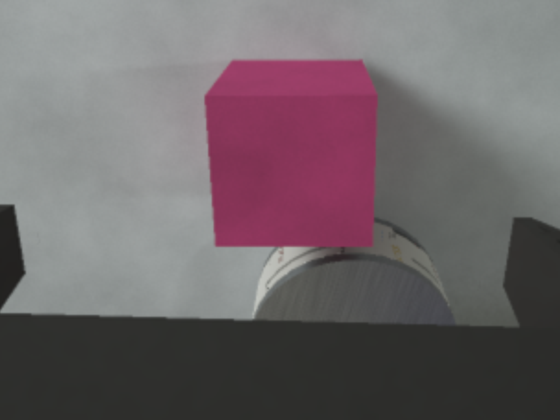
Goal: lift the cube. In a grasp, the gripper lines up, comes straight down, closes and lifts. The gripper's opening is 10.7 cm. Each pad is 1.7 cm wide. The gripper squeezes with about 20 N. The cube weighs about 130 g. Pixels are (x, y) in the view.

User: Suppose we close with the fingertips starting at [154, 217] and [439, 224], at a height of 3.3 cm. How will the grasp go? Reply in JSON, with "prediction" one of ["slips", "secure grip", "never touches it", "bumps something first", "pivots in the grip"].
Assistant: {"prediction": "secure grip"}
